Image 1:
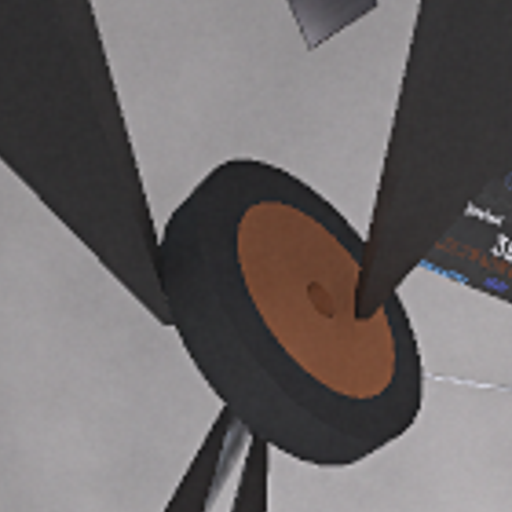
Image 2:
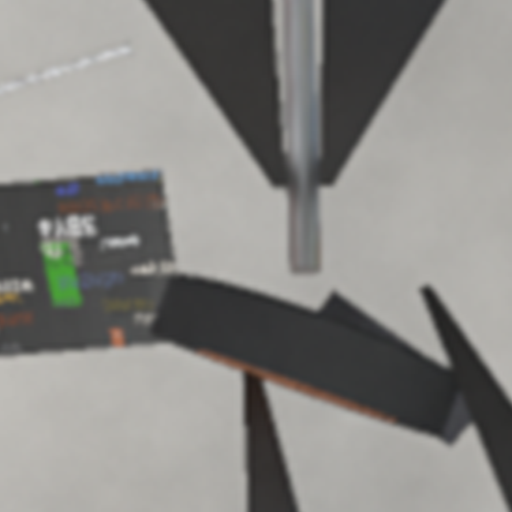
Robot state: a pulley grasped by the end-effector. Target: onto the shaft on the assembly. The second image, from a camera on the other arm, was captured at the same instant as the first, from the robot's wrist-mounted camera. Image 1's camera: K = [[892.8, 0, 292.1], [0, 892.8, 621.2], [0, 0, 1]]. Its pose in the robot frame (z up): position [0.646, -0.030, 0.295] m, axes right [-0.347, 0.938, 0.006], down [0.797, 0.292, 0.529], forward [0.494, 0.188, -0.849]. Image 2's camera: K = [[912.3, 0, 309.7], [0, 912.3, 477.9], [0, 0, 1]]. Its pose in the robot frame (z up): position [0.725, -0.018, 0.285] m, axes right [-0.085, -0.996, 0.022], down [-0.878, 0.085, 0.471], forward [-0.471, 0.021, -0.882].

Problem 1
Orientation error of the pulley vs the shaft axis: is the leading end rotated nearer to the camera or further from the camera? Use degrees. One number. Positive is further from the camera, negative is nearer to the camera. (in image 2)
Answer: -5
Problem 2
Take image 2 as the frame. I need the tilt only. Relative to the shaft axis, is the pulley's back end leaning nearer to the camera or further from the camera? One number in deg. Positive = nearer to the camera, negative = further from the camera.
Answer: -5
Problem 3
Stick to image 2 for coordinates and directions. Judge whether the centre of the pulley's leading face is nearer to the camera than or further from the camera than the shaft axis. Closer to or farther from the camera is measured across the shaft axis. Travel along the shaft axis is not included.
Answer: nearer
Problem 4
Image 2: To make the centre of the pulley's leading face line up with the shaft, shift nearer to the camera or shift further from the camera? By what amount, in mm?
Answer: further, 2 mm
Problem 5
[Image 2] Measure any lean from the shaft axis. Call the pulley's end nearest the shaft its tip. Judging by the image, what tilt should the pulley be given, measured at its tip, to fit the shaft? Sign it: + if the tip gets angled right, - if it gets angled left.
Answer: -21°
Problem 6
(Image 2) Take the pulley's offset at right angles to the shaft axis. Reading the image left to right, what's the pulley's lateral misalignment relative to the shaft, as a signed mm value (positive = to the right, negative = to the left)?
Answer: +1 mm
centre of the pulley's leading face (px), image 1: [280, 333]
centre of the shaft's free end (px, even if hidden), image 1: [271, 367]
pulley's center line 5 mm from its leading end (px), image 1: [302, 315]
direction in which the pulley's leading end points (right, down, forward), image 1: [-0.68, 0.33, 0.66]
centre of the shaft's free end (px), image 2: [305, 270]
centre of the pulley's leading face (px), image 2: [316, 329]
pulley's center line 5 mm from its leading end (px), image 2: [305, 360]
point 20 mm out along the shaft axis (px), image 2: [309, 400]
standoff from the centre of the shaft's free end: 9 mm
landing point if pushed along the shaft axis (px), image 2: [315, 267]
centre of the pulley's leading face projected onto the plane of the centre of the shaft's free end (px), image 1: [260, 372]
